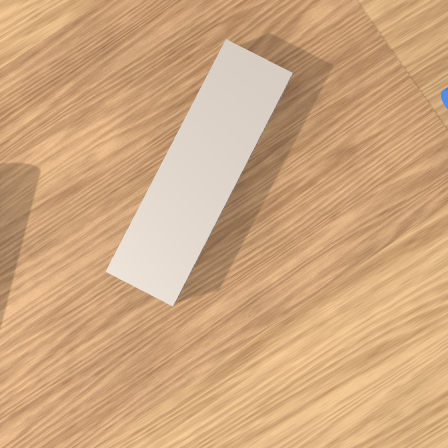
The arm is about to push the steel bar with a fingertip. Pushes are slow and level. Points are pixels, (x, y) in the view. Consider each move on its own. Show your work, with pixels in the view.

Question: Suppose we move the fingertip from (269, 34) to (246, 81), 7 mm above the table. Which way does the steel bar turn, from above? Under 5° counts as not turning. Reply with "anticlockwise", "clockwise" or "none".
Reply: Center of mass: (200, 173)
The line of the push goes through the center of mass.
That leaves almost no lever to turn it.
Answer: none

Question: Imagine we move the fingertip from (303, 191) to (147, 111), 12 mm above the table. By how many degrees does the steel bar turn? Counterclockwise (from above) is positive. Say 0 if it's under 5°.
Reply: Center of mass: (200, 173)
Looking along the push, its line passes 16 mm right of the center of mass.
Pushing on the right turns it counterclockwise.
Answer: 50
